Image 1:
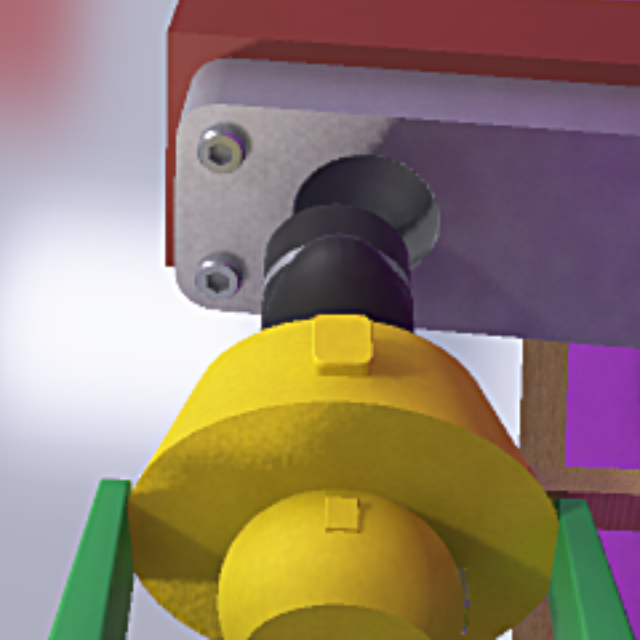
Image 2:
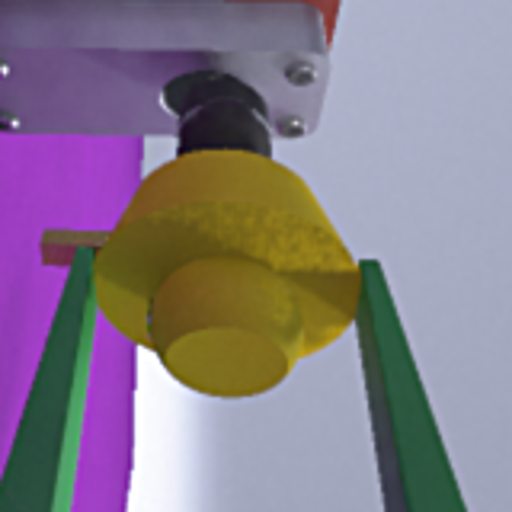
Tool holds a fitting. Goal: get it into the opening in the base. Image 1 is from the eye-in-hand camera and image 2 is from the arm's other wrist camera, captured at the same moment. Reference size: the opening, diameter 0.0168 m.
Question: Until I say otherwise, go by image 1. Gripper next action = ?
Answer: Swing the fitting's back end 2 degrees to the left and 11 degrees toward the viewer, pivoting on its tip. Move the fitting 0.0032 m to the right and 0.0022 m toward the viewer. Then slide it straight in.
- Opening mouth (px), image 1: (365, 219)
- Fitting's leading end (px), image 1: (336, 255)
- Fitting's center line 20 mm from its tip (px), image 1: (338, 406)
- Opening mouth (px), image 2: (205, 97)
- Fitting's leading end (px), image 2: (223, 109)
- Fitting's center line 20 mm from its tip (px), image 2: (224, 204)
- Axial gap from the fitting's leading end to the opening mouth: 0.0041 m
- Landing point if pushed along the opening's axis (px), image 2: (222, 91)
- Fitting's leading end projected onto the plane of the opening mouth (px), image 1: (337, 234)
